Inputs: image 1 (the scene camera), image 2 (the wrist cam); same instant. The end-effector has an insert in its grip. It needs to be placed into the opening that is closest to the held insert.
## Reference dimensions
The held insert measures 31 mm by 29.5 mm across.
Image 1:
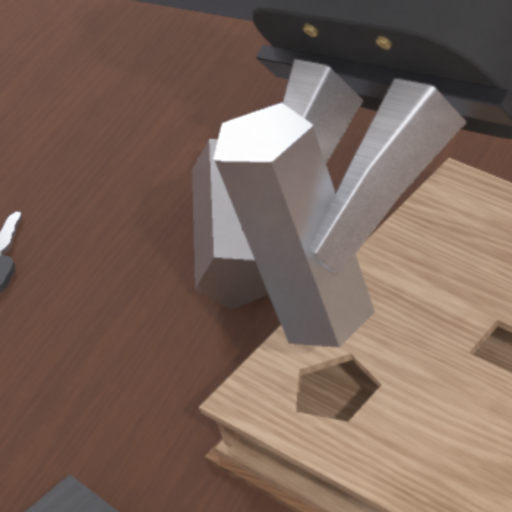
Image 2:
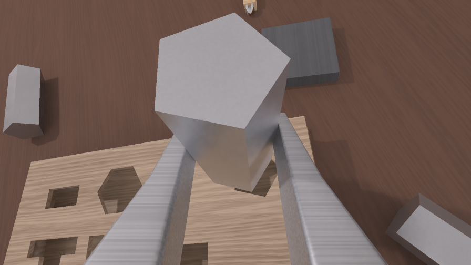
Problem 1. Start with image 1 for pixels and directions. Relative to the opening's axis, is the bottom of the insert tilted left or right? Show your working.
Bottom at (328,319)
50 mm back along its center line: (285,201)
If it were straight, that would be at (303,210)
The difference has a component of 15.7 px left
At about 3.22 px/mm, that's 15.7 / 3.22 = 4.9 mm
Its top leans asin(4.9 / 50) = 6° that way, so its bottom points right
So: Right

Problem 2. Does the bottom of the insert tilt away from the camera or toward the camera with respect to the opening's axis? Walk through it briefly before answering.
Bottom at (328,319)
50 mm back along its center line: (285,201)
If it were straight, that would be at (303,210)
The difference has a component of 13.2 px away from the camera
At about 2.12 px/mm, that's 13.2 / 2.12 = 6.2 mm
Its top leans asin(6.2 / 50) = 7° that way, so its bottom points toward the camera
So: Toward

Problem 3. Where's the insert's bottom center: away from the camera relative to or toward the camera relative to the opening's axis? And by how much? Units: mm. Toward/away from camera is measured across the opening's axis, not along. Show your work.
Image 1: bottom at (328,319), opening at (335,387)
Image 2: bottom at (239,161), opening at (254,171)
Let g be the gap along the axis, d the offset away from image 1's camera, and s the offset to the right in image 1
s ≈ 3.3 mm
In image 1 it looks 23.3 mm out along the axis: 0.66 g + 0.76 d = 23.3
In image 2 it looks 8.4 mm out along the axis: 0.28 g - 0.91 d - 0.3 s = 8.4
Solving: g = 34.8 mm, d = 0.4 mm
So: Away, 0.4 mm

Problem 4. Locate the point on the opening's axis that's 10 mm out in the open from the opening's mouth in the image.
(330,369)

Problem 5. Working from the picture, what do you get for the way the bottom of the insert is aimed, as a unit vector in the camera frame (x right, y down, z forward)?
[0.19, 0.69, 0.69]

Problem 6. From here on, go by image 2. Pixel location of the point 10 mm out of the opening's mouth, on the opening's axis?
(251,167)

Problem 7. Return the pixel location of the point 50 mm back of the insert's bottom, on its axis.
(228,117)

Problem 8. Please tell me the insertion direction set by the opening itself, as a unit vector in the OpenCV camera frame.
[0.24, 0.37, 0.90]

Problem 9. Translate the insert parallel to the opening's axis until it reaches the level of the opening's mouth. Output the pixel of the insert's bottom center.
(251,176)

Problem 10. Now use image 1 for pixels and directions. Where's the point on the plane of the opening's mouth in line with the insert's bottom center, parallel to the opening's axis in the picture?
(343,384)

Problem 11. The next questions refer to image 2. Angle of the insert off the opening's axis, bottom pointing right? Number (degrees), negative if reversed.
-9
